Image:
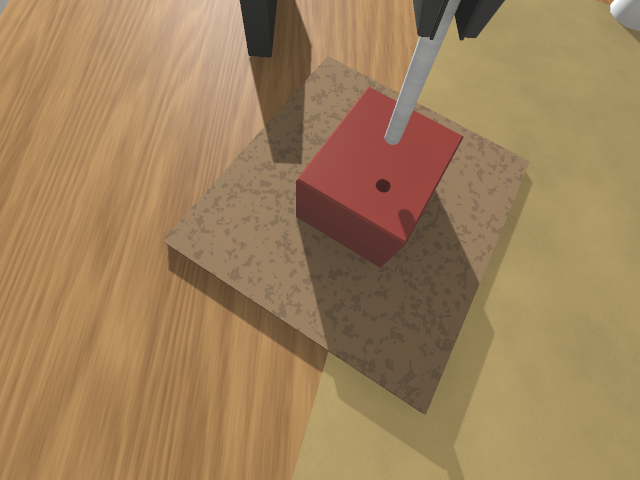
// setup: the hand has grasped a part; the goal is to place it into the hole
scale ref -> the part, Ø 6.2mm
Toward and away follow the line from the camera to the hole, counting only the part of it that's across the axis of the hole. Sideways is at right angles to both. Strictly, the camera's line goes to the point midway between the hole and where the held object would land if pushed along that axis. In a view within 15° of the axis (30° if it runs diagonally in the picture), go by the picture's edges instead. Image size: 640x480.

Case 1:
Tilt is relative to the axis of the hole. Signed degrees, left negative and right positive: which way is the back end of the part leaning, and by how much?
-3°
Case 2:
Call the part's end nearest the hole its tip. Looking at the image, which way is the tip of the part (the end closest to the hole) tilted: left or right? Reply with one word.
right
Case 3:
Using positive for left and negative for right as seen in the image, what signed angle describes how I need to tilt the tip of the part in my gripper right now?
3°
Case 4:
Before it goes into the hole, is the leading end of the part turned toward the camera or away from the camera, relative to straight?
away
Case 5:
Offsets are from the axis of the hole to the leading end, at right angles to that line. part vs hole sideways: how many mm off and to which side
5 mm, left
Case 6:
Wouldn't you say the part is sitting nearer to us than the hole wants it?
No
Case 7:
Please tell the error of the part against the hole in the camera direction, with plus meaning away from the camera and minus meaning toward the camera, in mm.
+13 mm
